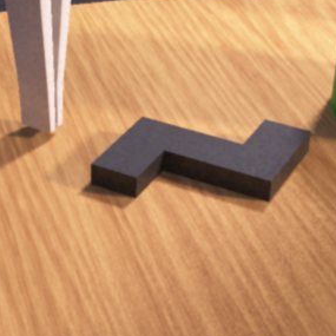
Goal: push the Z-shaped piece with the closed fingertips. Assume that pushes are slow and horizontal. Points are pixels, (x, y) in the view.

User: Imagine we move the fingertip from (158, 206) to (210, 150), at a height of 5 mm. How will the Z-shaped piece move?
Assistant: It slides along with almost no turn.
